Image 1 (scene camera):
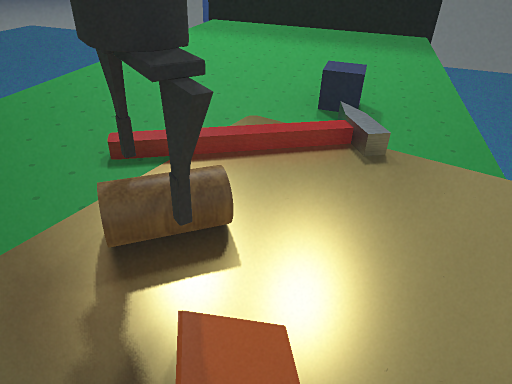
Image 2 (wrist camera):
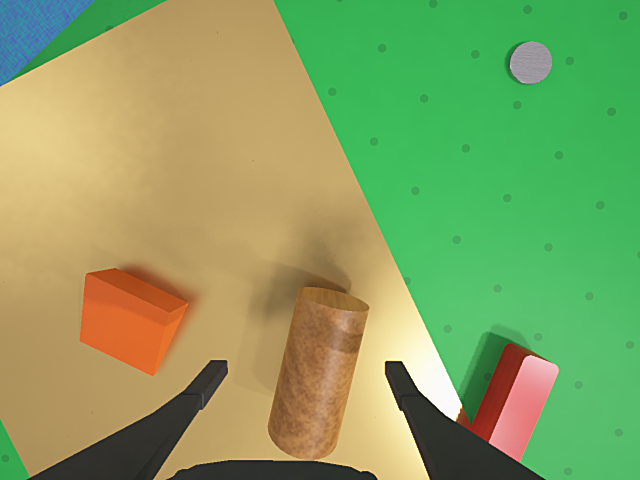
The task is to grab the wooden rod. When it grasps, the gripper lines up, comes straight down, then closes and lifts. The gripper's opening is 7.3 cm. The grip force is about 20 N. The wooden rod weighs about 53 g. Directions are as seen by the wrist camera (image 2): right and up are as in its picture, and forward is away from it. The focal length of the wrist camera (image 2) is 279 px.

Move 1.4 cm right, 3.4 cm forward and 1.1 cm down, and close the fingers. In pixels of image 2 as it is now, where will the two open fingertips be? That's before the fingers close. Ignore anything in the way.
(271, 359) and (394, 359)

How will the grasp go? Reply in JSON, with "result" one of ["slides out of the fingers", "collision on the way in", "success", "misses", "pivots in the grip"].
{"result": "success"}
